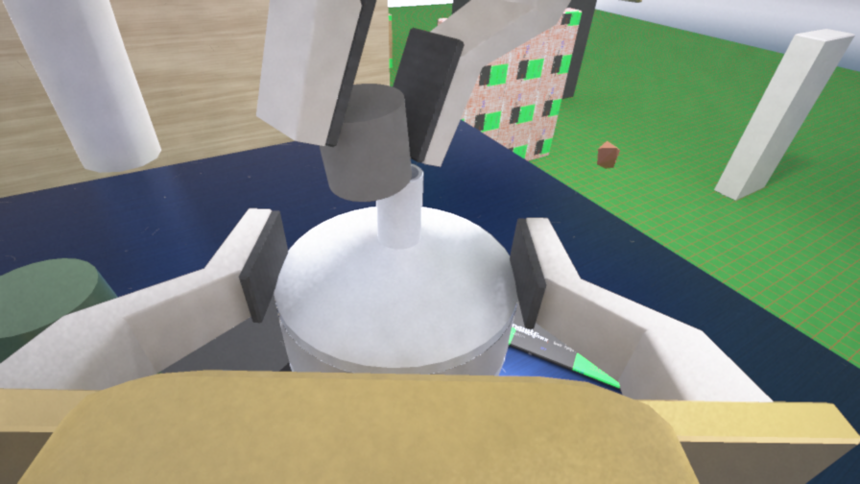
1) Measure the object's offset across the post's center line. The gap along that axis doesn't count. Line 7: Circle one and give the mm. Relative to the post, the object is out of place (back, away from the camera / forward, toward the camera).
Forward, toward the camera, 5.3 mm
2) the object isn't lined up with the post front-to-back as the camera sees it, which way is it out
forward, toward the camera
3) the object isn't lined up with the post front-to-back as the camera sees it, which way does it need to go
back, away from the camera
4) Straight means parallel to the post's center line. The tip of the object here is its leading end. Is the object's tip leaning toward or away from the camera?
It's leaning away from the camera.
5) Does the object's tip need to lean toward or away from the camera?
It needs to lean toward the camera.
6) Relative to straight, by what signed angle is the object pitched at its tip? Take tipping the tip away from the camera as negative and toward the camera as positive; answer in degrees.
-5°
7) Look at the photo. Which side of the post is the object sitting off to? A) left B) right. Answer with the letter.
A
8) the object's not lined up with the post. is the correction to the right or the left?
to the right
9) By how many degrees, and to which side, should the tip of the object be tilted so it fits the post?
6° to the left
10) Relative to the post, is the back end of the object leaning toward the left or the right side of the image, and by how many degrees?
Toward the left side, 6 degrees
